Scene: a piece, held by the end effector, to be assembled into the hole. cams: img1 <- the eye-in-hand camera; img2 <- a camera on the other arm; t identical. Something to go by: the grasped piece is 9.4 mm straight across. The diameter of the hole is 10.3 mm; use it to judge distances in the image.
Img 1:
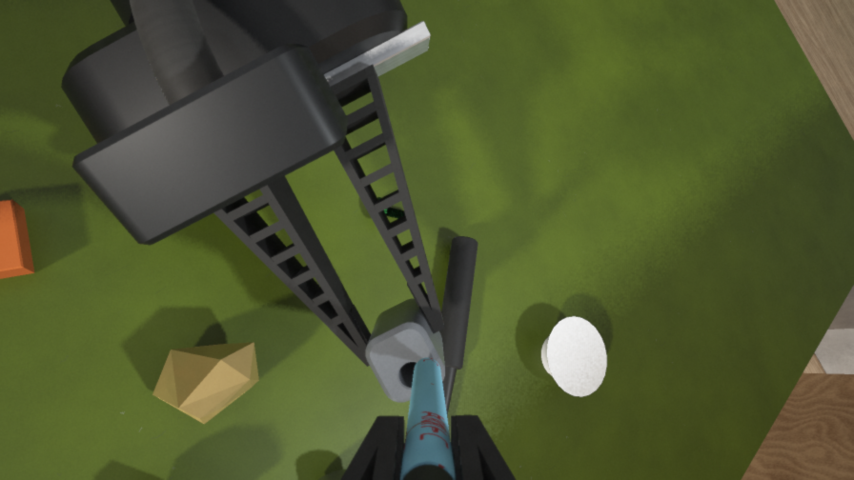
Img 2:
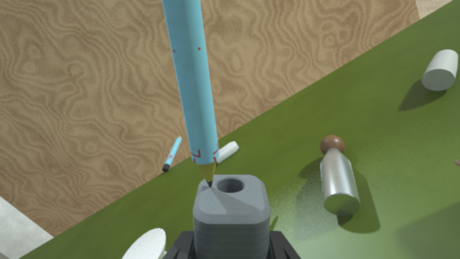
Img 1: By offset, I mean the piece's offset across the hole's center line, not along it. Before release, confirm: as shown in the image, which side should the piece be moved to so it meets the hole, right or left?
Left
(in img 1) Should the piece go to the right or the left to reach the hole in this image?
The left
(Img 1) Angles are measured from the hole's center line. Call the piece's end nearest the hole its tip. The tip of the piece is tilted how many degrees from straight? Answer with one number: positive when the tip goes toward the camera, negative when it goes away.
-10°
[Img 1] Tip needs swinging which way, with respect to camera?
Toward the camera.
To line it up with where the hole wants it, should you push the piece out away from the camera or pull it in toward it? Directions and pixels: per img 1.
Push out
